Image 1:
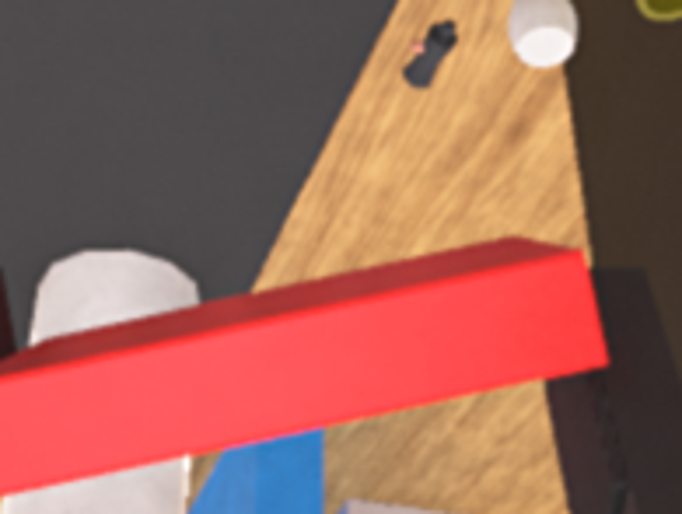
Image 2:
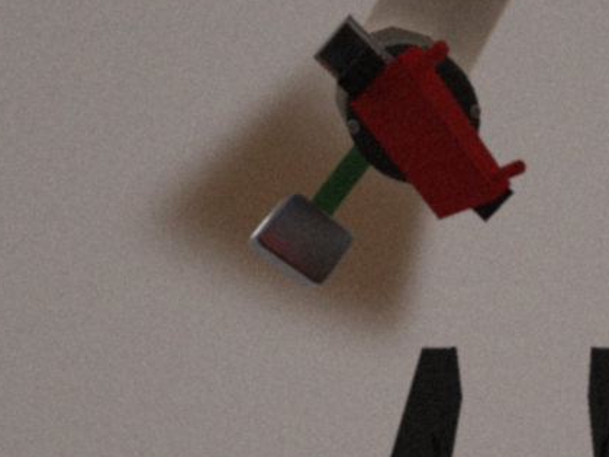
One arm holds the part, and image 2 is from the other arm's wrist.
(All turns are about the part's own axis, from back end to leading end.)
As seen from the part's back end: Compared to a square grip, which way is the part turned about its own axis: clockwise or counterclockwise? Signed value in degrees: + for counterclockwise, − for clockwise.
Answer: 12.5
